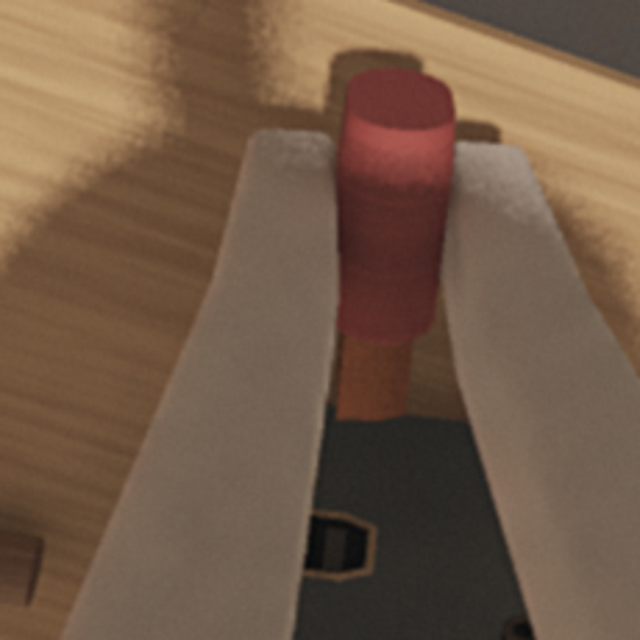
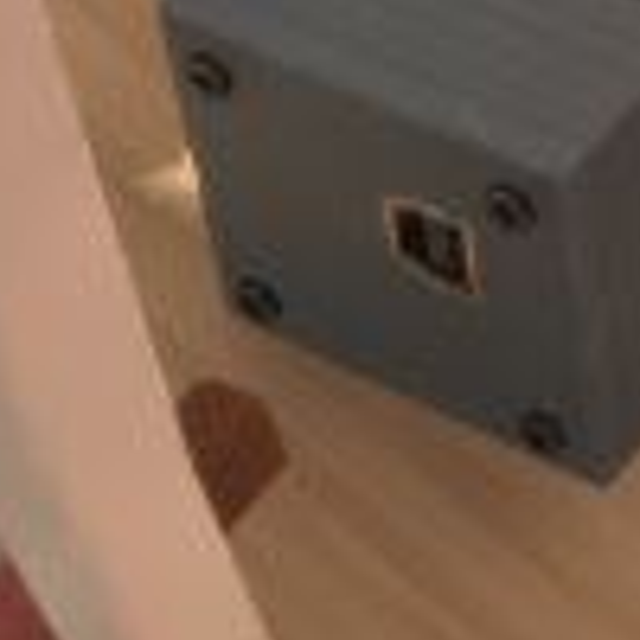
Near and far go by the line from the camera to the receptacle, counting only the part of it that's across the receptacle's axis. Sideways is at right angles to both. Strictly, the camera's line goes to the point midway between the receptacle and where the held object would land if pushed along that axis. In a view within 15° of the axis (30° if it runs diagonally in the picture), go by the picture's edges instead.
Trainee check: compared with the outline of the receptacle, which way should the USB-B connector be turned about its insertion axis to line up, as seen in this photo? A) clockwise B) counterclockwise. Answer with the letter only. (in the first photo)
A

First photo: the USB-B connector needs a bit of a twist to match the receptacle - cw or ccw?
cw

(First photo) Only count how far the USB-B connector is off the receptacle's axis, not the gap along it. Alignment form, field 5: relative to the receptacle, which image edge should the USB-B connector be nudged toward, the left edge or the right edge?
Left edge

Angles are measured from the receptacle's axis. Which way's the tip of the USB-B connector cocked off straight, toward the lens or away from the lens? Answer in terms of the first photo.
Toward

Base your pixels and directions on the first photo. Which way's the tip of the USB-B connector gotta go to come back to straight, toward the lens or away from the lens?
Away
